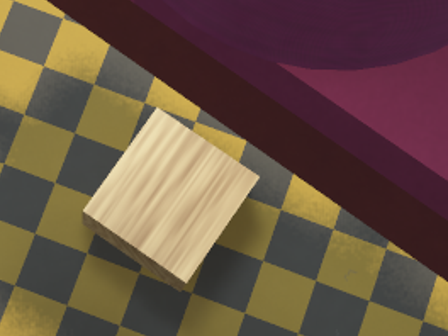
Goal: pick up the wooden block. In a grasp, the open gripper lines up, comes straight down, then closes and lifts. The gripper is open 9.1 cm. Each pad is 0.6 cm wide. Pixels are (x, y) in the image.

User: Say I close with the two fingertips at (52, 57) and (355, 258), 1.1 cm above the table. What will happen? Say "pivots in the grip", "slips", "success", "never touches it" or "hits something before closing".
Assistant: success
